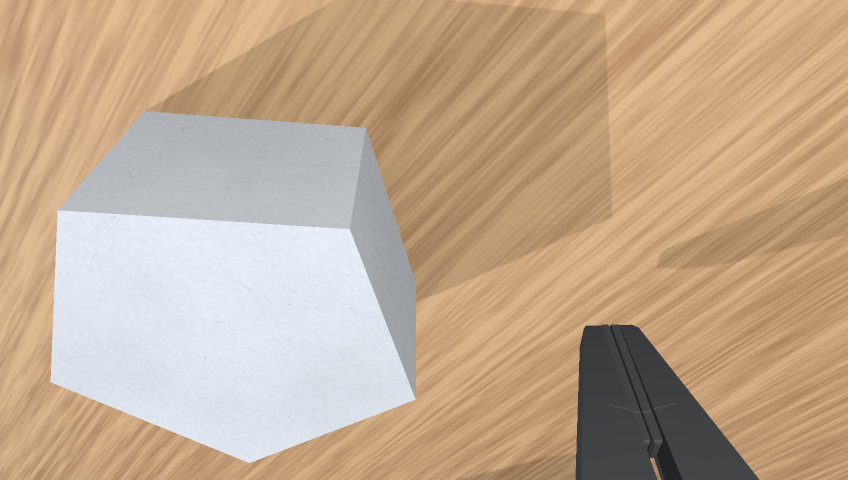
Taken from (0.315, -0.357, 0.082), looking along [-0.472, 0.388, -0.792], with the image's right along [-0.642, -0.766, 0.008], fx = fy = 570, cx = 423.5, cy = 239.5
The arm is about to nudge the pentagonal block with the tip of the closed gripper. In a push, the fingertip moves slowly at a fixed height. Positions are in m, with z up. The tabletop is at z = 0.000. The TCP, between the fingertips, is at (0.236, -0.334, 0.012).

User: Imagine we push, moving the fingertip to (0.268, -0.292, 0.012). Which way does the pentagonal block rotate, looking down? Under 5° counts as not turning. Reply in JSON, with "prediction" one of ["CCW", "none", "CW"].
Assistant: {"prediction": "CW"}
